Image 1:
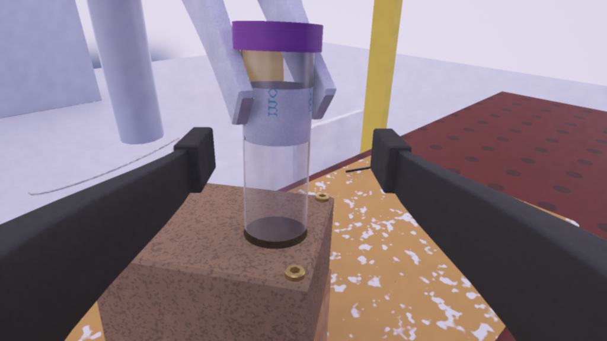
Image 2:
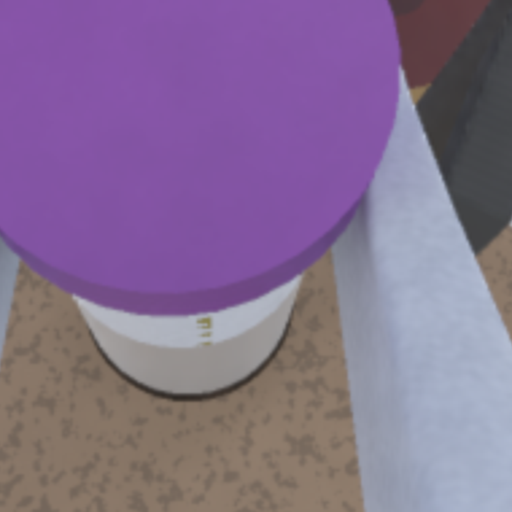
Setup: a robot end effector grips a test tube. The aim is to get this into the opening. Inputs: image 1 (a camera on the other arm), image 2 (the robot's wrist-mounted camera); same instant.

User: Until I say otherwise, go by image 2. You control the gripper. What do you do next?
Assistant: It's lined up and straight, so push it straight in.
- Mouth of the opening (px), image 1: (275, 231)
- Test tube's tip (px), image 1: (275, 226)
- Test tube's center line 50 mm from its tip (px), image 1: (277, 104)
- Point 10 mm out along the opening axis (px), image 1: (275, 209)
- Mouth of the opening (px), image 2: (188, 292)
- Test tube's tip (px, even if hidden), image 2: (188, 288)
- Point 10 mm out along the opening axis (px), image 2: (187, 276)
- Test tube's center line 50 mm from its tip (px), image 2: (178, 175)
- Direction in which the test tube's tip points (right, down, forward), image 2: [0.00, 0.36, 0.93]
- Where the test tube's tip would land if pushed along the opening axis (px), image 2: (188, 292)
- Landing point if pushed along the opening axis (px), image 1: (275, 231)
